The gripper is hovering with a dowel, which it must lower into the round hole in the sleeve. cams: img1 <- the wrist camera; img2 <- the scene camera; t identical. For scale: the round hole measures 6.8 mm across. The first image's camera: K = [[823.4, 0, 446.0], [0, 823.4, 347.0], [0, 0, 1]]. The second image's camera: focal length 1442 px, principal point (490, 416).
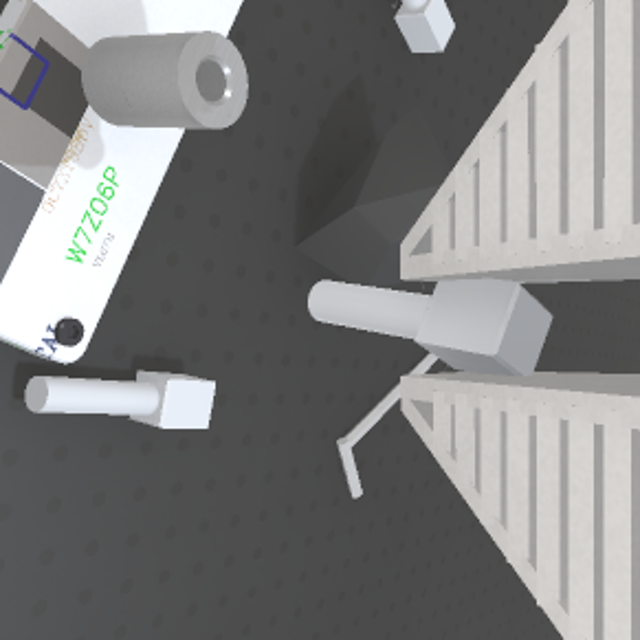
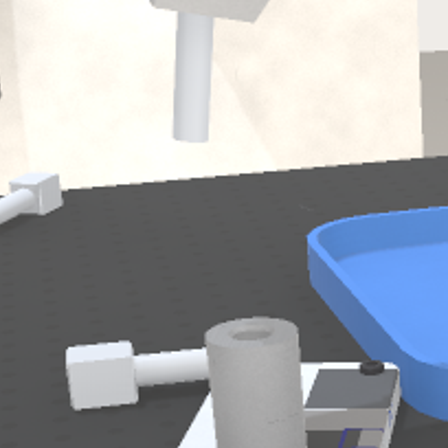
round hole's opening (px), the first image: (214, 80)
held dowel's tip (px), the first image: (323, 300)
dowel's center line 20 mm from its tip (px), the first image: (419, 317)
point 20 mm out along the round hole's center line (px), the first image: (305, 79)
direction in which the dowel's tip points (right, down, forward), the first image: [-0.77, -0.15, 0.62]
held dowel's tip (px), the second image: (190, 139)
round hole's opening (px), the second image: (251, 332)
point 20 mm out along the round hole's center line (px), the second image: (241, 218)
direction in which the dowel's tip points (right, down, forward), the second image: [-0.11, 0.93, 0.34]
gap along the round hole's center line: 26.9 mm
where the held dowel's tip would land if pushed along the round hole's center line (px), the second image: (204, 279)
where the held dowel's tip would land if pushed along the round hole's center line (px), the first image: (203, 282)

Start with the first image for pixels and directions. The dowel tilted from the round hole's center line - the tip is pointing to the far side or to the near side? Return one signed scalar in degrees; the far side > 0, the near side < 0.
8

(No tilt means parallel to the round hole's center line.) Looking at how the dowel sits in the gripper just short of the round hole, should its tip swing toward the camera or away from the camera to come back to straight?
Its tip should swing 8° toward the camera.

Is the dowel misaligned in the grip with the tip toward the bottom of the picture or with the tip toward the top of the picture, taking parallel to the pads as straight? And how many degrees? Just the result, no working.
8° up

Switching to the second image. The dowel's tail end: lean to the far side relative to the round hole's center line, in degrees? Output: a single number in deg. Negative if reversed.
1
